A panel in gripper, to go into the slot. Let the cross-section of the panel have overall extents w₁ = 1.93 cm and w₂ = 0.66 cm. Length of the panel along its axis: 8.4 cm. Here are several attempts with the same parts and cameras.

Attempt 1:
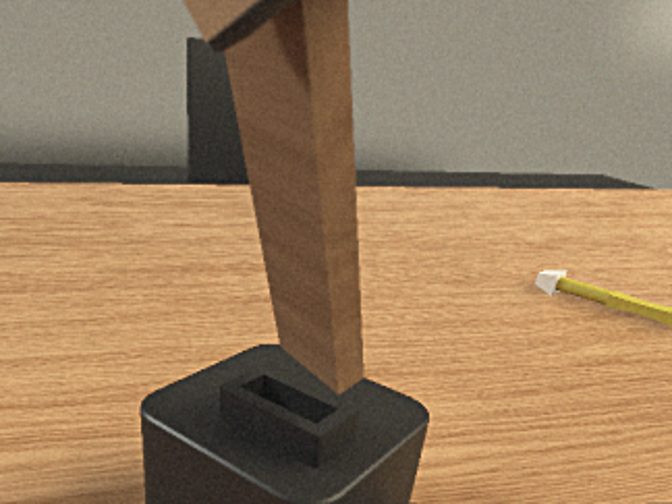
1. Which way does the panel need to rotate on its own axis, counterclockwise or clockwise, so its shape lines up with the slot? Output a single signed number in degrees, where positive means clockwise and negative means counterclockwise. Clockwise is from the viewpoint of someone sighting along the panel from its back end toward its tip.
-14.4
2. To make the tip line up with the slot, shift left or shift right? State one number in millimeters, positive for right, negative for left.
-6
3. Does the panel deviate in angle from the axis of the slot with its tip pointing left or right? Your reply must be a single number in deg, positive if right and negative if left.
10.1
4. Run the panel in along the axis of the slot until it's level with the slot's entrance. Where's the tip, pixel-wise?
[316, 397]

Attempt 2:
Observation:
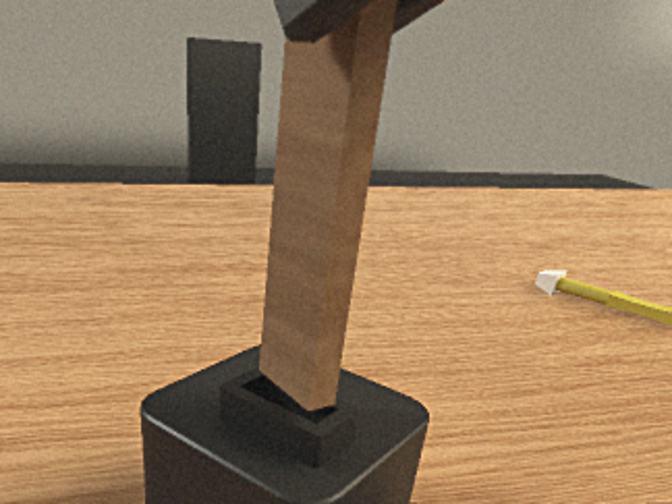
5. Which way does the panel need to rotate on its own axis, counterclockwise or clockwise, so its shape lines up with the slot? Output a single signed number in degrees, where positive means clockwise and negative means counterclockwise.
-18.5
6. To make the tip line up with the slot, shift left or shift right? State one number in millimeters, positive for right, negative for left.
-1
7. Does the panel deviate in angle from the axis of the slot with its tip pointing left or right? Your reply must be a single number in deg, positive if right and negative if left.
-0.9
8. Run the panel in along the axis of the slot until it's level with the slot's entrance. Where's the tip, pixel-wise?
[294, 394]

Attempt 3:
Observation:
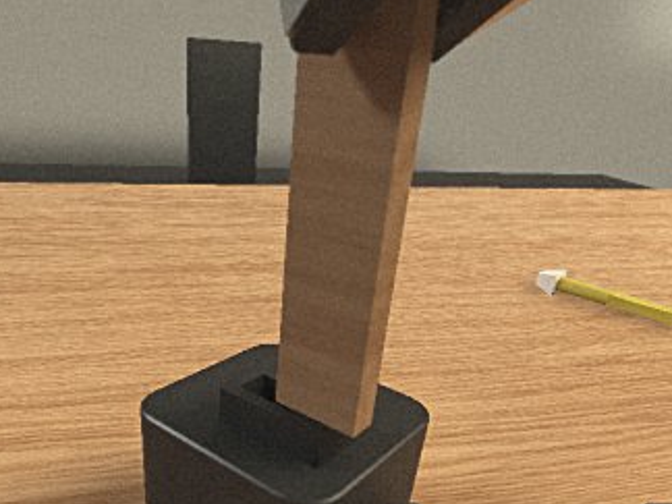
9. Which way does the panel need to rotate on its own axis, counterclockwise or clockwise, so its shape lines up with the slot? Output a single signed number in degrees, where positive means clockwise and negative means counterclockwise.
0.3
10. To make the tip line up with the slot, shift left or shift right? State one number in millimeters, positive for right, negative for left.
-7
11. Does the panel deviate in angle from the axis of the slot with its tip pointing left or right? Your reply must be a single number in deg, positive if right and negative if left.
0.8
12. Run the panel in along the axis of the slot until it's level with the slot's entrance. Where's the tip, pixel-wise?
[322, 414]

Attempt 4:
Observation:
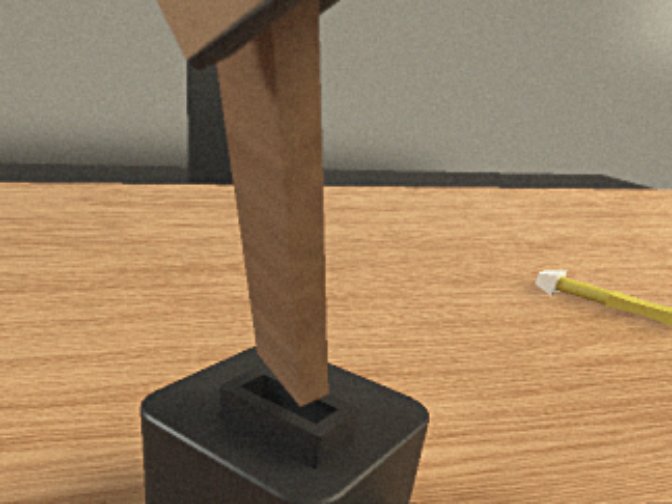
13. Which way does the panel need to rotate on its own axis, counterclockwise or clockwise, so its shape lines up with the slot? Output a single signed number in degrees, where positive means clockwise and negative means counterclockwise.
-22.2
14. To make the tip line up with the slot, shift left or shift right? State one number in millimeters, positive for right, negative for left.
0
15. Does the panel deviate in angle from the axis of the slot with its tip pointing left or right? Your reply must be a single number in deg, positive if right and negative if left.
7.4
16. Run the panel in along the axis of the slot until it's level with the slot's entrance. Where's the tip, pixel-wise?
[289, 391]

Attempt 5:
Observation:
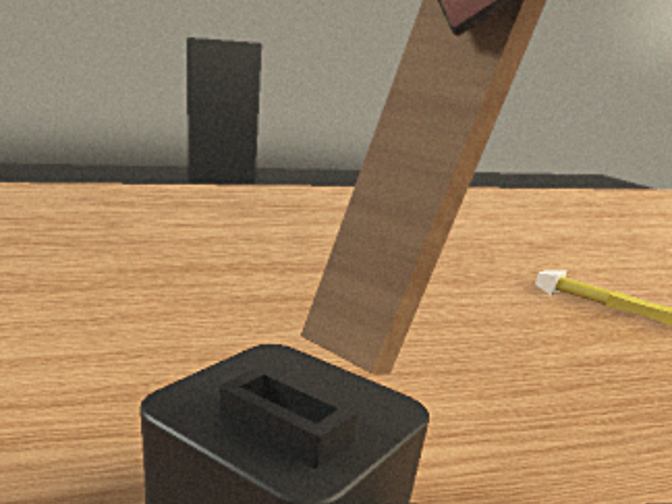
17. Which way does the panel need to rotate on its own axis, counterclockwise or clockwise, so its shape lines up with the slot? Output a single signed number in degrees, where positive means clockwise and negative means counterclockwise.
-8.2
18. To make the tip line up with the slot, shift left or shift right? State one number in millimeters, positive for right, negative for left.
-10
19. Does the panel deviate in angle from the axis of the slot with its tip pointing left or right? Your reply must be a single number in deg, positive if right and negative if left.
-13.7
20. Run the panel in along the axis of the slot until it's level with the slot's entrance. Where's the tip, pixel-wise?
[336, 403]

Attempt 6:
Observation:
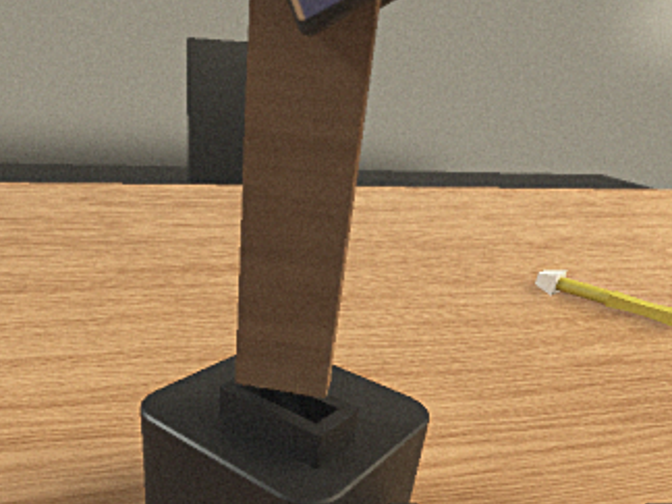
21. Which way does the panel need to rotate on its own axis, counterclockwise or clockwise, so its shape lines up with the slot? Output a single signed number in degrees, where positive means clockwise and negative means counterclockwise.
26.4
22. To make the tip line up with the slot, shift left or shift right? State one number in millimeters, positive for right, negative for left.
1
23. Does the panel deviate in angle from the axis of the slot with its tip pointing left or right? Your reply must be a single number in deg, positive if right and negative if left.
0.0
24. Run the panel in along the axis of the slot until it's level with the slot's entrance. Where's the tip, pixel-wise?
[282, 393]

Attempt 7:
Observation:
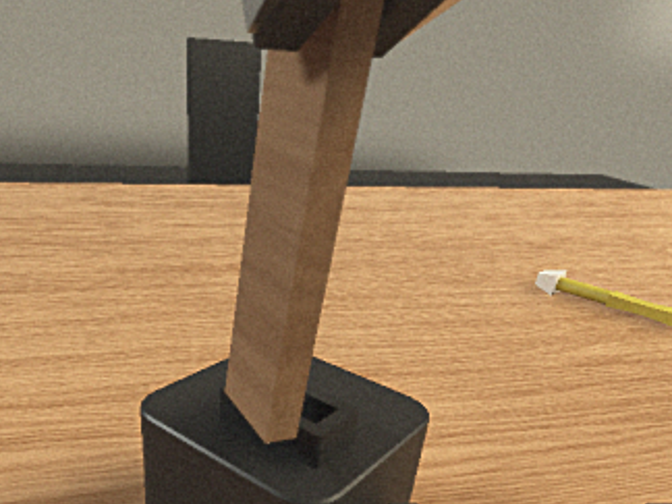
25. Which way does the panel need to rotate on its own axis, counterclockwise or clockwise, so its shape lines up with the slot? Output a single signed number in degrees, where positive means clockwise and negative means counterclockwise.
-23.4
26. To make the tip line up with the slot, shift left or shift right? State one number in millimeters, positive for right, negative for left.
6
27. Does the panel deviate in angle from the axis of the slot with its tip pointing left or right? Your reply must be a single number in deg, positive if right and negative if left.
-4.7
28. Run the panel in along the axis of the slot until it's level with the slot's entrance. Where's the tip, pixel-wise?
[258, 416]

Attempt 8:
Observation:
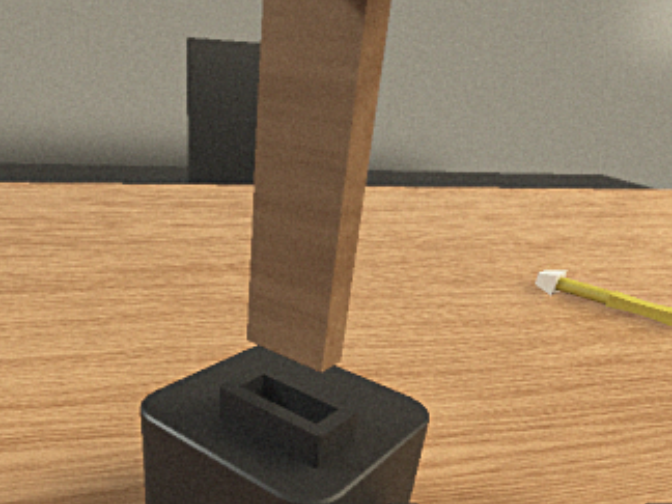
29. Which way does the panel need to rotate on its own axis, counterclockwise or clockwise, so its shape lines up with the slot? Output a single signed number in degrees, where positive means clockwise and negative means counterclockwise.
0.0
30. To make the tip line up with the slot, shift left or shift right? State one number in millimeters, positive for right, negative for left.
0
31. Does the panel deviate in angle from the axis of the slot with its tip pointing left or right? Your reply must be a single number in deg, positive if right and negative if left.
0.0
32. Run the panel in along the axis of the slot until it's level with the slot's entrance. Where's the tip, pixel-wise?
[288, 397]
